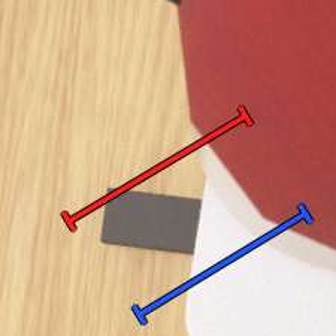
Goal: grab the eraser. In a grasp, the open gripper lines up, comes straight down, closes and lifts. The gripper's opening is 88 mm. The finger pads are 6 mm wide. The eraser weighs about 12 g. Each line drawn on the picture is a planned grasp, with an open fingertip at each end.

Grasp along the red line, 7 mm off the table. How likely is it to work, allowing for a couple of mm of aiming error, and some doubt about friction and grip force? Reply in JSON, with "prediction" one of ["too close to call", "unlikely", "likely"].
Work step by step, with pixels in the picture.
Open fingertips: [68, 221] and [245, 116]
Way in: clear.
The fingers overlap it by 5 mm from their tips.
They meet a corner or a slope.
That's too steep for friction to hold.
Answer: {"prediction": "unlikely"}
